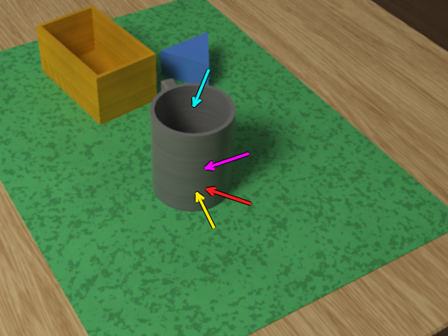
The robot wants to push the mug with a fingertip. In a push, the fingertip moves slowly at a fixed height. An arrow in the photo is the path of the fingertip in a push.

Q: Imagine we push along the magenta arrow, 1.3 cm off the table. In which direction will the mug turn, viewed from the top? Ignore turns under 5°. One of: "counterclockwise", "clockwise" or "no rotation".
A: clockwise
